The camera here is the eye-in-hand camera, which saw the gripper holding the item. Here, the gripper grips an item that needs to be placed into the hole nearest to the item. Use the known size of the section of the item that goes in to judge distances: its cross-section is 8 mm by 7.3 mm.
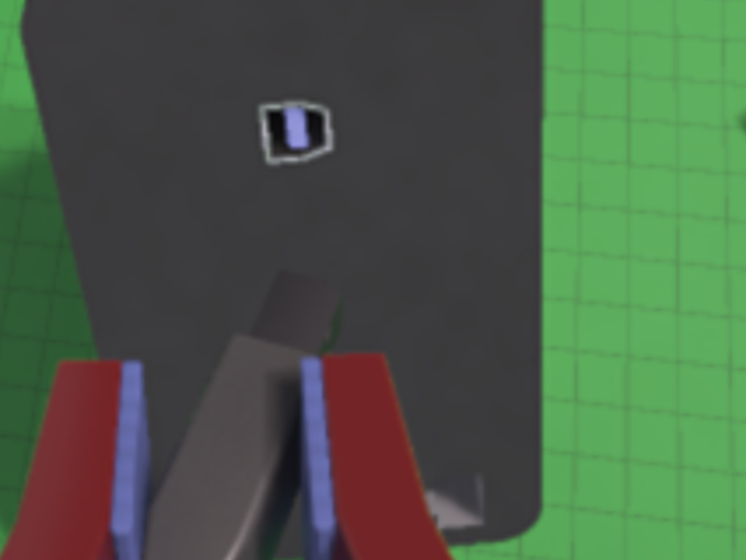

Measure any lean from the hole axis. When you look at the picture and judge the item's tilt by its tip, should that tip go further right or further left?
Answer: The tip should go further left.
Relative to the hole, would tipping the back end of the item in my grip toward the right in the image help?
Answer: Yes
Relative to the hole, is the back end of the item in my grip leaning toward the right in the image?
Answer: No
